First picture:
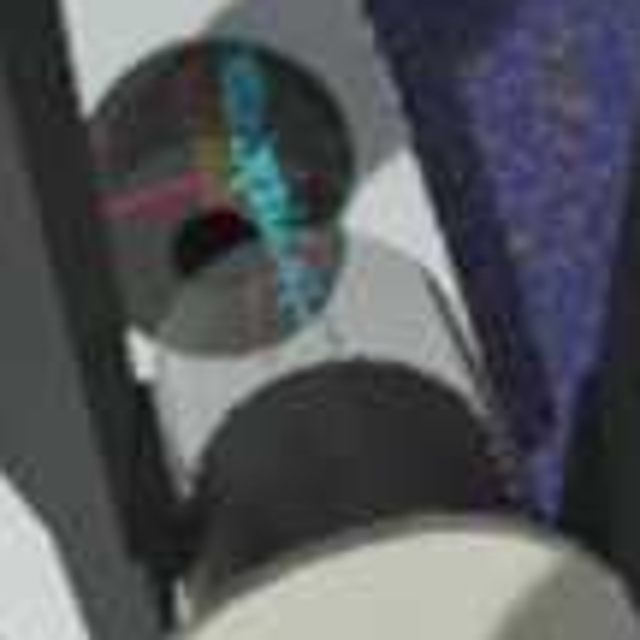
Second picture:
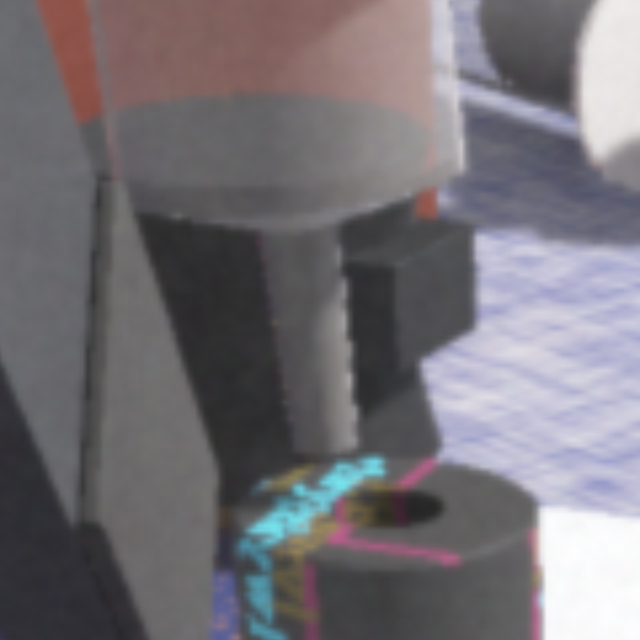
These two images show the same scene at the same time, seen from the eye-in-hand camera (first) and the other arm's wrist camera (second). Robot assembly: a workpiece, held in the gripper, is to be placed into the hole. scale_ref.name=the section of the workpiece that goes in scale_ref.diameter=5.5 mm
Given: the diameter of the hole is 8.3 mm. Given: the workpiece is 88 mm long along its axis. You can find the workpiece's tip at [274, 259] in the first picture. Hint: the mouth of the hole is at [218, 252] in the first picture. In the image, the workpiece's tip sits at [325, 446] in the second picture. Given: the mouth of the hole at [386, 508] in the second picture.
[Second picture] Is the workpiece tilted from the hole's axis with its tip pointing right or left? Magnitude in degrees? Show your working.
Tip at [325, 446]
20 mm back along its center line: [289, 158]
If it were straight, that would be at [309, 161]
The difference has a component of 20.8 px left
At about 15.0 px/mm, that's 20.8 / 15.0 = 1.4 mm
Its back end leans asin(1.4 / 20) = 4° that way, so its tip points right
Answer: right, 4°
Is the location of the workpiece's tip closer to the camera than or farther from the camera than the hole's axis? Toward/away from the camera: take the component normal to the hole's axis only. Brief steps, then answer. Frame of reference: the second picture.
The second picture: tip at [325, 446], hole at [386, 508]
The first picture: tip at [274, 259], hole at [218, 252]
Let g be the gap along the axis, d the offset away from the second picture's camera, and s the offset to the right in the second picture
s ≈ -4.0 mm
In the second picture it looks 4.4 mm out along the axis: 0.94 g + 0.34 d = 4.4
In the first picture it looks 4.6 mm across the axis (right is positive): 0.69 d - 0.72 s = 4.6
Solving: g = 3.8 mm, d = 2.5 mm
Answer: farther
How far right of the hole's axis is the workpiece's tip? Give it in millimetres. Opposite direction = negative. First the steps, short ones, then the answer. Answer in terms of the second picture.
Tip at [325, 446], hole at [386, 508]
Gap along the axis ≈ 3.8 mm
Pushed straight in, it lands at [328, 498]
Its miss has a component of 57.7 px left
Scale that way ≈ 14.34 px/mm
Offset = 57.7 / 14.34 = 4.0 mm
Answer: -4.0
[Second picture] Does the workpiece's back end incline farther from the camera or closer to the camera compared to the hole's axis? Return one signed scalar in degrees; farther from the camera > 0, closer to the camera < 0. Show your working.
If it were straight, the workpiece would be seen about 71° from end-on
It's seen about 75° from end-on
Its back end leans 75 - 71 = 4° farther from the camera, so its tip points closer to the camera
Answer: +4
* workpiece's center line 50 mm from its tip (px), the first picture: [384, 624]
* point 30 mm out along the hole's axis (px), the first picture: [225, 440]
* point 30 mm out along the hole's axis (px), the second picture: [366, 75]
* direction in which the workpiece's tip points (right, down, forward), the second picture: [0.06, 0.90, 0.43]
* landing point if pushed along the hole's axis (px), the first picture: [273, 239]
